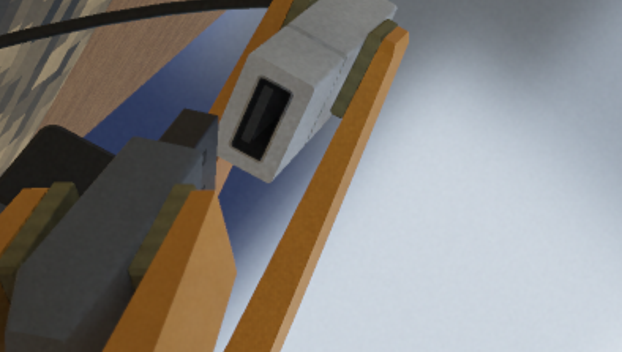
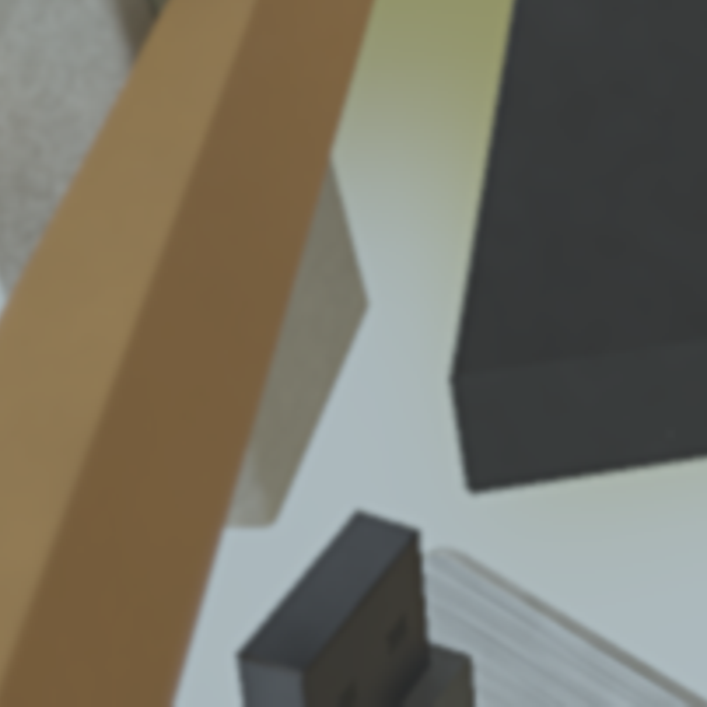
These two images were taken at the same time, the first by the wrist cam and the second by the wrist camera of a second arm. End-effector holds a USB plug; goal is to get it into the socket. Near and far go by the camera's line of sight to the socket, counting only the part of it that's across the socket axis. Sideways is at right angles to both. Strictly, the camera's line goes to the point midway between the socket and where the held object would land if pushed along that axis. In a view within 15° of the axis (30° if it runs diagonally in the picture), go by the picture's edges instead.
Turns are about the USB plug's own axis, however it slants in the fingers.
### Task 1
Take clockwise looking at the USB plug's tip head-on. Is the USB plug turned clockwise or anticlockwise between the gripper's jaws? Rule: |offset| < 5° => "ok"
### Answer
anticlockwise
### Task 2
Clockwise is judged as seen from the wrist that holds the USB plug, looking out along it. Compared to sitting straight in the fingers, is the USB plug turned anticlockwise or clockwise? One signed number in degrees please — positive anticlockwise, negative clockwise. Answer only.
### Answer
-13
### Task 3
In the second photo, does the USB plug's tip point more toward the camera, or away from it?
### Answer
toward
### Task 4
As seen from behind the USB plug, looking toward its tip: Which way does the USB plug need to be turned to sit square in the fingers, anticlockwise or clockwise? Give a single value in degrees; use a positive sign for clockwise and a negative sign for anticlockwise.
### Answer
-13
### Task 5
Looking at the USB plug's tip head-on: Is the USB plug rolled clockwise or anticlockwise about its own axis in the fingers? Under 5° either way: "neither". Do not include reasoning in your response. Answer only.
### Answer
anticlockwise
